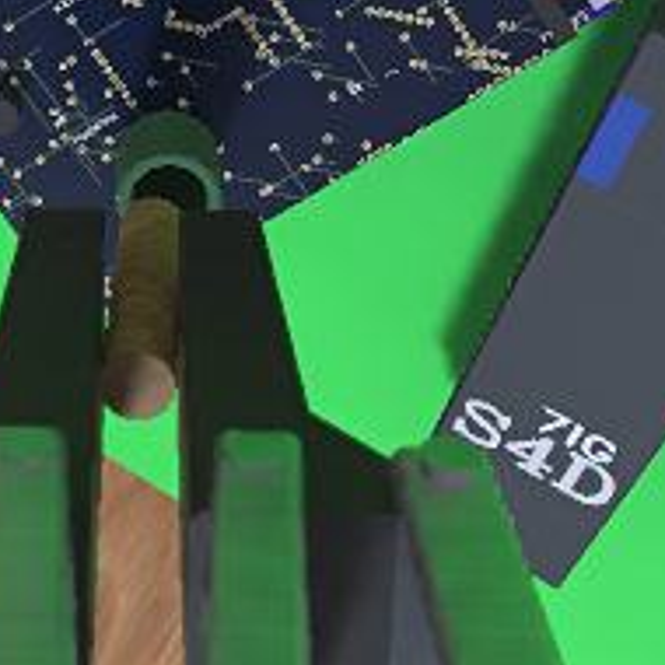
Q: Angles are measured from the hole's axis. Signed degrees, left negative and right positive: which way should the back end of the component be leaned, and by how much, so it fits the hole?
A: +2.6°

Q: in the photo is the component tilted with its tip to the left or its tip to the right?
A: right

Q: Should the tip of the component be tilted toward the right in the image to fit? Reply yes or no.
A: no

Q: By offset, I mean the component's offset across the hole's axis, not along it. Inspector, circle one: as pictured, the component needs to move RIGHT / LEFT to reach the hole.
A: Right

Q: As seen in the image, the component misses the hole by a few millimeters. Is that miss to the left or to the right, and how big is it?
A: To the left, 2.1 mm
